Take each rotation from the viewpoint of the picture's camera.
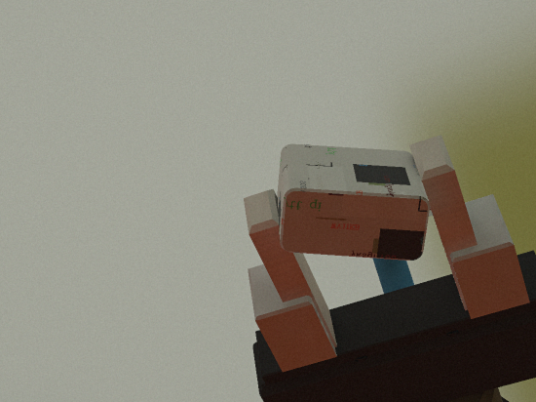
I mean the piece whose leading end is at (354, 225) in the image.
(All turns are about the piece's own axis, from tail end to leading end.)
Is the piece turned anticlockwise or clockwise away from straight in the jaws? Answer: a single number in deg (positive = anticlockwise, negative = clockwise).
-24

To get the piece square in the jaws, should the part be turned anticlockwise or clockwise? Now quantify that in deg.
Anticlockwise, 24 degrees
